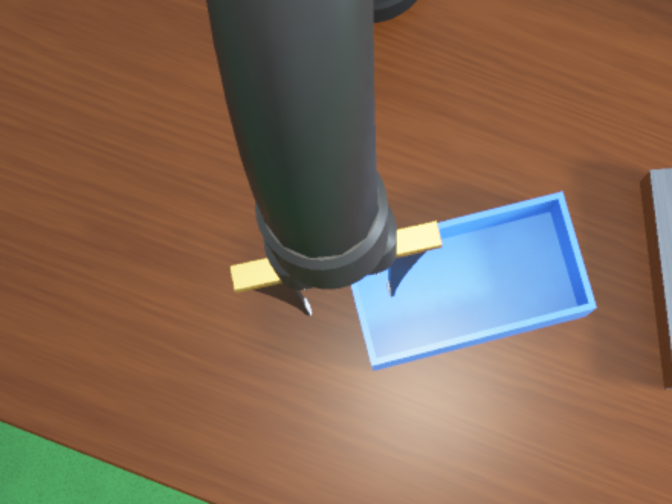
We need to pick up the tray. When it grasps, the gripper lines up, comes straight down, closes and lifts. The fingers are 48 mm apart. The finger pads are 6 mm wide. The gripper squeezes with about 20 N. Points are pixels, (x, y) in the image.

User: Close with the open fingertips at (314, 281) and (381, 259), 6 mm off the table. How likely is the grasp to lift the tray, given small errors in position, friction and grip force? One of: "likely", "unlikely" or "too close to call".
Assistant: too close to call
